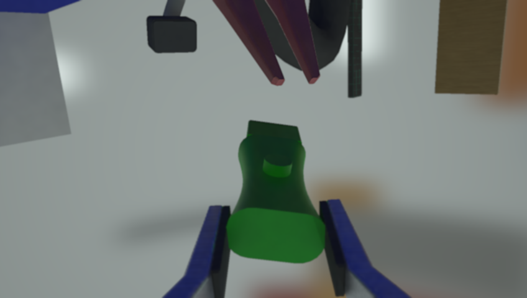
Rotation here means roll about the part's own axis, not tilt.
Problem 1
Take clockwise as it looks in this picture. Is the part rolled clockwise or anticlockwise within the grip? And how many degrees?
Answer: Clockwise, 11°

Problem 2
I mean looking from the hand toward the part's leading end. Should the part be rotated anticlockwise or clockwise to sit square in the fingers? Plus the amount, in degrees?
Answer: Anticlockwise, 11°

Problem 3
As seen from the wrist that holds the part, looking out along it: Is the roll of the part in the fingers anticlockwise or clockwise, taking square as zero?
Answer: Clockwise
